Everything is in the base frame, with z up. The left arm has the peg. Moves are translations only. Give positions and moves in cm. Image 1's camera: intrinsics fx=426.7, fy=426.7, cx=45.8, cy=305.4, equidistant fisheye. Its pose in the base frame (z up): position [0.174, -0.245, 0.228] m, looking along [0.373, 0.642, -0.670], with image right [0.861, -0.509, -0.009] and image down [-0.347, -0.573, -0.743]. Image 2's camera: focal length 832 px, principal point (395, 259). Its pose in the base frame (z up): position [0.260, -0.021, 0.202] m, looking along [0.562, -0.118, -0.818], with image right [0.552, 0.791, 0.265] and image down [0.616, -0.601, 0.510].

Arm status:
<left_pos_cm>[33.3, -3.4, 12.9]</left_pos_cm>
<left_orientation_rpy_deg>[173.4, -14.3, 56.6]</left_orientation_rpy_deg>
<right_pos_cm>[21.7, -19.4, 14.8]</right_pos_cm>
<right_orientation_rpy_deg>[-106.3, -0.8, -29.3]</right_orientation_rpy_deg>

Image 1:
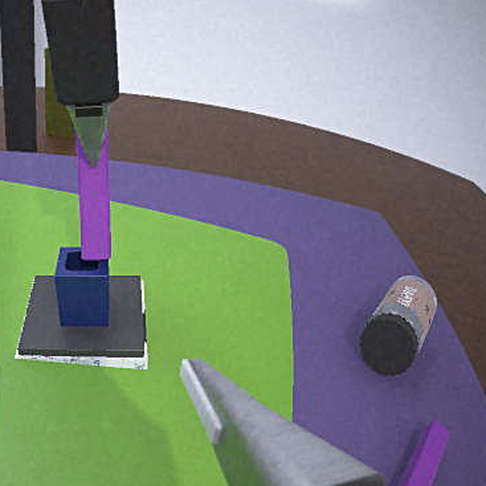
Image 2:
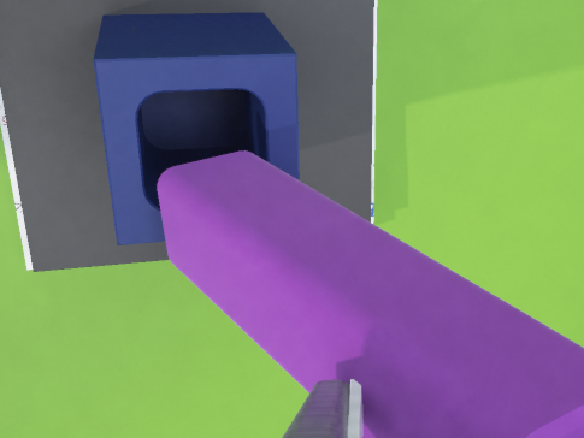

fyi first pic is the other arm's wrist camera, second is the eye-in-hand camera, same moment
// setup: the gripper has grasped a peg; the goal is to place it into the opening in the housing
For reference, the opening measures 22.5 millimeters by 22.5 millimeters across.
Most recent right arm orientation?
[-106.3, -0.8, -29.3]
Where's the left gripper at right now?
[33.3, -3.4, 12.9]
